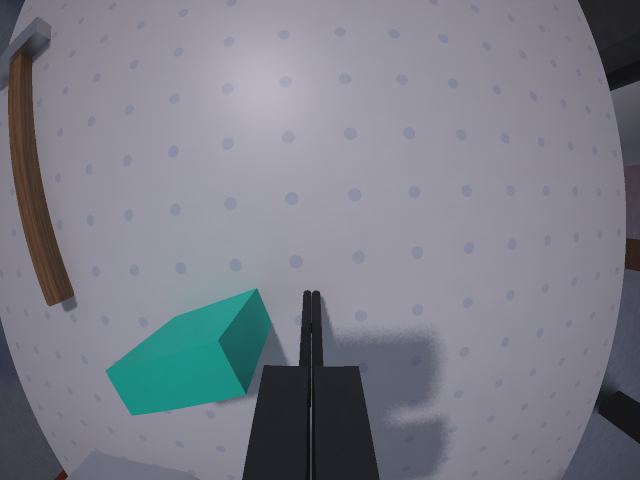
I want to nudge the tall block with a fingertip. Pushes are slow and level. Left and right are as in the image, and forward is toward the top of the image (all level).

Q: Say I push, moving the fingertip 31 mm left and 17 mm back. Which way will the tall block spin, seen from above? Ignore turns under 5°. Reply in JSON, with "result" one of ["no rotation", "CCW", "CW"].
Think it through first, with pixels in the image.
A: The push goes from (311, 303) to (254, 331).
In the image, it goes mostly left.
The center of mass is at (199, 345). Projected to the push's height, it's at (216, 326).
The push's line passes below the center of mass.
Pushing left, below the center of mass, turns it clockwise.
Answer: {"result": "CW"}
